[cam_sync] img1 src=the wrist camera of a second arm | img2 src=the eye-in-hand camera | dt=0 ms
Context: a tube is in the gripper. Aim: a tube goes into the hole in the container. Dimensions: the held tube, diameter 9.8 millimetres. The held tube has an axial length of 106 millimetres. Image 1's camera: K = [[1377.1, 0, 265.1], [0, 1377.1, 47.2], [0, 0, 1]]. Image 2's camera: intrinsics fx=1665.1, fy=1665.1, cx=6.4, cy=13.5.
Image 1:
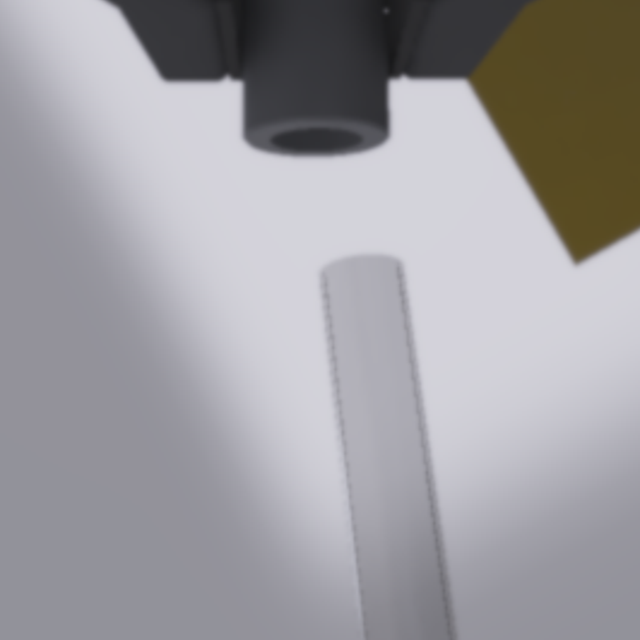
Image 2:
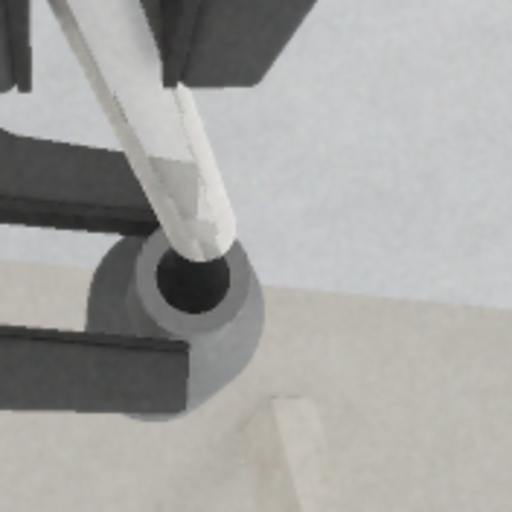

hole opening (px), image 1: (316, 140)
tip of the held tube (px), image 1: (361, 269)
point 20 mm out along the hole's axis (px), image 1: (319, 309)
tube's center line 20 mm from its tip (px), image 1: (383, 443)
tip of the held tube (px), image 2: (201, 227)
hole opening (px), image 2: (193, 276)
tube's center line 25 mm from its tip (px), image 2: (180, 178)
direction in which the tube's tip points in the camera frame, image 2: [0.22, 0.37, 0.90]
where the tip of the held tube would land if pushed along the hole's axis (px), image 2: (193, 244)
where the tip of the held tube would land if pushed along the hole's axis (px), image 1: (357, 139)

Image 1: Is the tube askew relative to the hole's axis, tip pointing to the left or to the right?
left

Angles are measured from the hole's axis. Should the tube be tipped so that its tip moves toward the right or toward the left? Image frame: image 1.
Its tip should move toward the right.

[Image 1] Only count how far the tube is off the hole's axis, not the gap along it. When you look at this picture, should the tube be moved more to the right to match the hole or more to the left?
left

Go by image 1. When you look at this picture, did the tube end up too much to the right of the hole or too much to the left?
right

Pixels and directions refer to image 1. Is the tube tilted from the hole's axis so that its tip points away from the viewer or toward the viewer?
away
